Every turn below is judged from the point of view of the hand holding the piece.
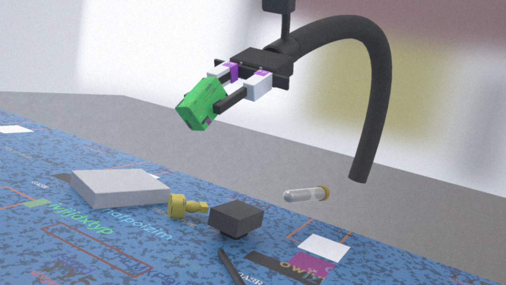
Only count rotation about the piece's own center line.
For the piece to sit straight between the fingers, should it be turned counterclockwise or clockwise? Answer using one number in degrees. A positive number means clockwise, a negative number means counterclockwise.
-21
